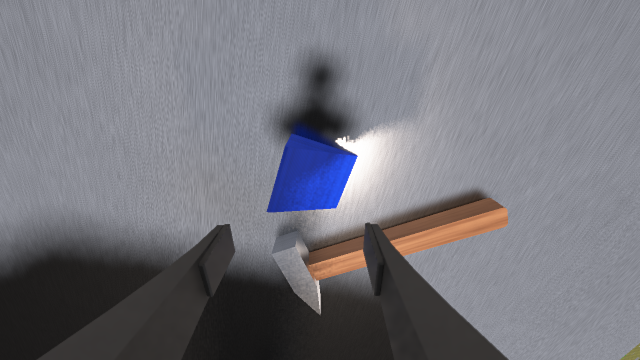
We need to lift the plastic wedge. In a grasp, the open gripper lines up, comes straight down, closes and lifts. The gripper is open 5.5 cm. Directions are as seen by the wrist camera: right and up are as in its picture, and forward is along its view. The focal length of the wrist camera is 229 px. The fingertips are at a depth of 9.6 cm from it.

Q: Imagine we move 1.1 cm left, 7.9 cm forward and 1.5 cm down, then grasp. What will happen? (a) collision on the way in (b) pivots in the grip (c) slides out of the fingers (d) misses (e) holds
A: d
